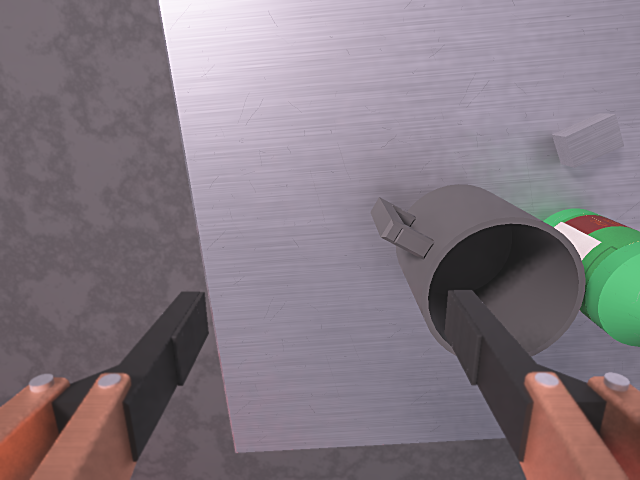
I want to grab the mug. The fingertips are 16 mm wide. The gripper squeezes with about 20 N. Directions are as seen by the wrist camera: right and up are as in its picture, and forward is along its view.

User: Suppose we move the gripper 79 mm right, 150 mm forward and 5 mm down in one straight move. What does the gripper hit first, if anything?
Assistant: The mug

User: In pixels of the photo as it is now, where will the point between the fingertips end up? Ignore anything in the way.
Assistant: (437, 282)

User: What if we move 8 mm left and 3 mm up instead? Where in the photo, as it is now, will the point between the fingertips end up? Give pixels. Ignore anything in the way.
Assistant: (302, 302)

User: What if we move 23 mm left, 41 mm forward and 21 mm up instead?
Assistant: (272, 249)
